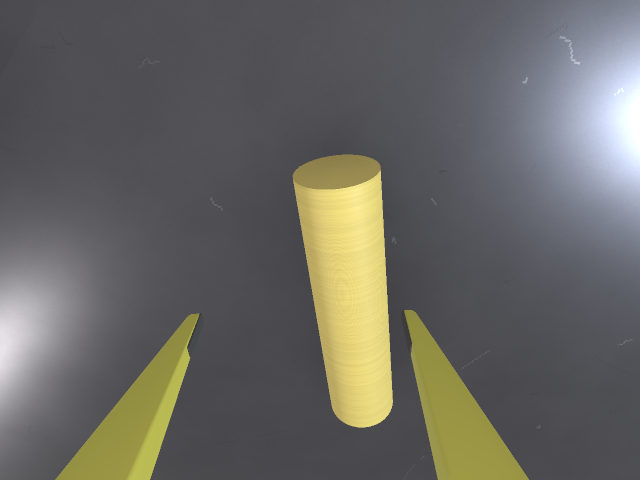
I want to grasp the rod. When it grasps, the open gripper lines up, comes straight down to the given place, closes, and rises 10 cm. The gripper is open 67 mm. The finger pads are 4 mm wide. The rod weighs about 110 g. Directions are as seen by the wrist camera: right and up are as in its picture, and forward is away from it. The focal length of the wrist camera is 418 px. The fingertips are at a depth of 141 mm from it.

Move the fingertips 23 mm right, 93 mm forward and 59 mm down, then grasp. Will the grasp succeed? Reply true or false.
true

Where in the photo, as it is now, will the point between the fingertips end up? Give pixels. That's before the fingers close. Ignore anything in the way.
(350, 390)

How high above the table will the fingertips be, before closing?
13 mm

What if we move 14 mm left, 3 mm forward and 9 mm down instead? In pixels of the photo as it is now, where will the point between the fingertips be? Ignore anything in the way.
(262, 340)

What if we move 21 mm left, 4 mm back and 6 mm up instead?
(237, 300)

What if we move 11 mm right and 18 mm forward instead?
(333, 307)

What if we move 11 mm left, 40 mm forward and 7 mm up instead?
(281, 282)

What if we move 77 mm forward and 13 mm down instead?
(308, 313)

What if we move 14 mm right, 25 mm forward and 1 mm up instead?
(340, 301)

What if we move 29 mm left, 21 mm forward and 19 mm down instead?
(229, 355)
